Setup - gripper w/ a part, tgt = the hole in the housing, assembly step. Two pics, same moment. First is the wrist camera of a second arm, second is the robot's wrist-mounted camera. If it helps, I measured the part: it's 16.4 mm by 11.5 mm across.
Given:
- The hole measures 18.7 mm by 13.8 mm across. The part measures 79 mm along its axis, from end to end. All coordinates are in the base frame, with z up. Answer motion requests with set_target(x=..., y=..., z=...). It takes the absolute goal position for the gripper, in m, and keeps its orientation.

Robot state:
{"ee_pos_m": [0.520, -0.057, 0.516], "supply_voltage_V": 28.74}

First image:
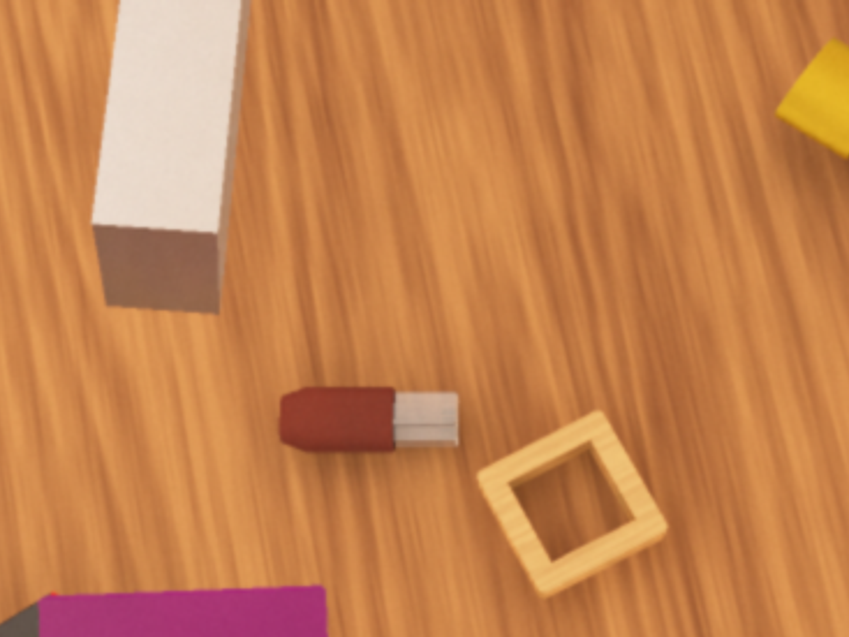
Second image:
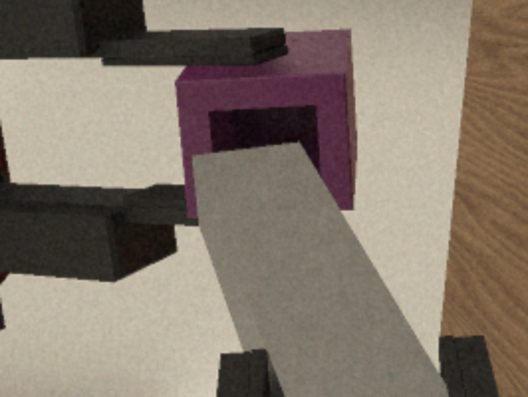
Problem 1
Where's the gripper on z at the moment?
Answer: 0.516
